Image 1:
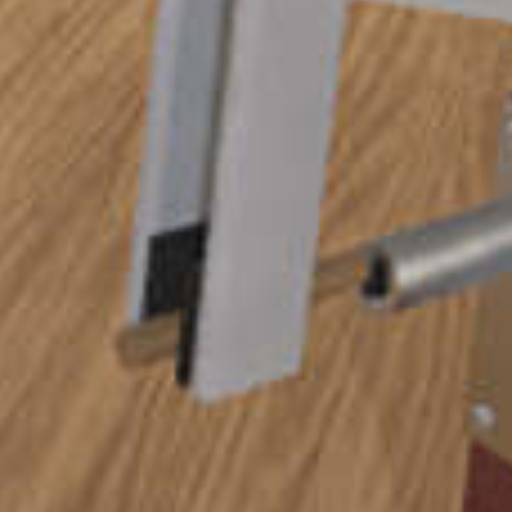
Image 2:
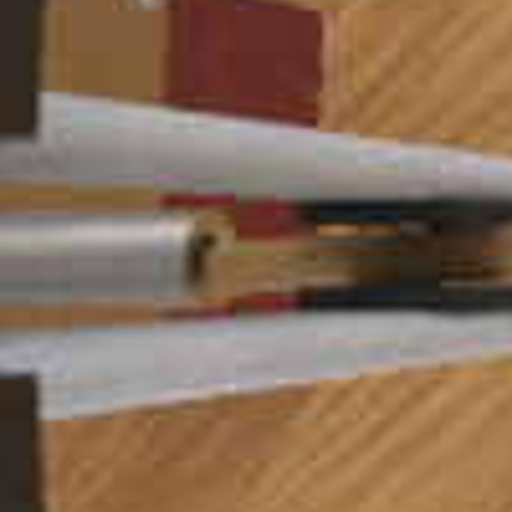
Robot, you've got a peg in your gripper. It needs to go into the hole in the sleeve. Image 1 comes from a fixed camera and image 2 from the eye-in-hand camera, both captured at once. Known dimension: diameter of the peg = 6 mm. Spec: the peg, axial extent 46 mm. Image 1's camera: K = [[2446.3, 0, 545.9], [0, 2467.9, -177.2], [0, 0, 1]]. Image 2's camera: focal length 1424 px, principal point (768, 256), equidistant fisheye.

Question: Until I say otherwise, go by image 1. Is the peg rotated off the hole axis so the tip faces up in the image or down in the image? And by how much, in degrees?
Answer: 1.3° up
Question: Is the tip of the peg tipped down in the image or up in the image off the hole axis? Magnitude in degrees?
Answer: 1.3° up
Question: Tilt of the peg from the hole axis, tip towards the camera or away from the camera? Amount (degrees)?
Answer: 2.8° away
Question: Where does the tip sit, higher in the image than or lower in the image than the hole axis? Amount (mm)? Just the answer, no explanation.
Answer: 2.9 mm higher
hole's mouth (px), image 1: (372, 280)
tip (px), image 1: (356, 266)
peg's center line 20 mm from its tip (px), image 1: (263, 300)
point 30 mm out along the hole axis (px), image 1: (224, 331)
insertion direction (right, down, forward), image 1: [0.69, -0.12, 0.72]
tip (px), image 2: (218, 269)
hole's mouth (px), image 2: (213, 259)
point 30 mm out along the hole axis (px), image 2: (428, 260)
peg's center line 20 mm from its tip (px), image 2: (359, 260)
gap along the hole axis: 2.8 mm
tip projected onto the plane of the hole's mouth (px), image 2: (199, 269)
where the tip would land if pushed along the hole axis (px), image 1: (369, 261)
